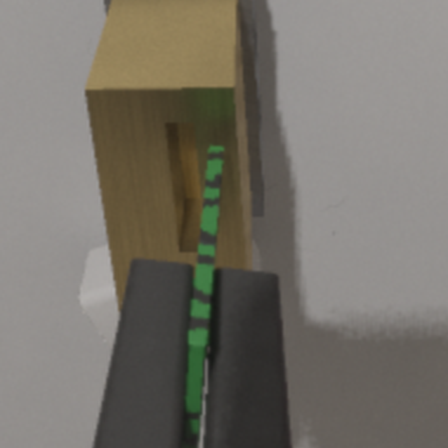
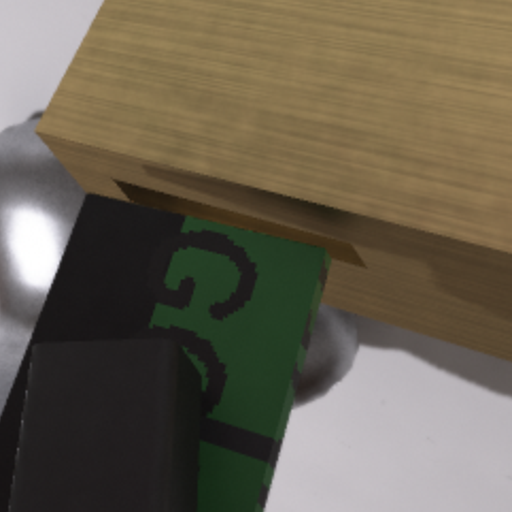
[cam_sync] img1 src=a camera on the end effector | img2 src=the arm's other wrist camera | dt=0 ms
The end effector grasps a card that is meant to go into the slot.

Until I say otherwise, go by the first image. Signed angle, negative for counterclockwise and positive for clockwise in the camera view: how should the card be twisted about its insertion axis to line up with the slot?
-7°
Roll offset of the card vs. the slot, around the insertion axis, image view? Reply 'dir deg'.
cw 7
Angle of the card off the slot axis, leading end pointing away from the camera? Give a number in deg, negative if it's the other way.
-5
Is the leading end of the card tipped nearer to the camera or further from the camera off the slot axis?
Nearer
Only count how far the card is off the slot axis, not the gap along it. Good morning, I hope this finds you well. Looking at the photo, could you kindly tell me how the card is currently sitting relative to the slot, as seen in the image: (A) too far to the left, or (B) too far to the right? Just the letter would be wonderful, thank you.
B
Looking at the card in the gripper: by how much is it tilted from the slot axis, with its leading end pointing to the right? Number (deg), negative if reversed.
+2
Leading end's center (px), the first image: (212, 202)
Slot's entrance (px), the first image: (186, 189)
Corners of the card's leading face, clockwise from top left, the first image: (209, 144), (223, 146), (215, 255), (203, 253)
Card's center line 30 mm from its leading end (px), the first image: (194, 389)
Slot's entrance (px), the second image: (232, 221)
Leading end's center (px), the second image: (204, 222)
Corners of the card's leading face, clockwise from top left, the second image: (87, 190), (326, 247), (332, 257), (94, 200)
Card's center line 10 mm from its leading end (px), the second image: (169, 329)
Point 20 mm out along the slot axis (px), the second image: (144, 426)
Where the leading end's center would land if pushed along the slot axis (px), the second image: (215, 197)
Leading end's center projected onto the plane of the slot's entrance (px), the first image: (213, 190)
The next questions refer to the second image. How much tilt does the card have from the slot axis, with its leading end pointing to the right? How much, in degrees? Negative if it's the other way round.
-5
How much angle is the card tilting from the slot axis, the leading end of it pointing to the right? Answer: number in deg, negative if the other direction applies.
-5
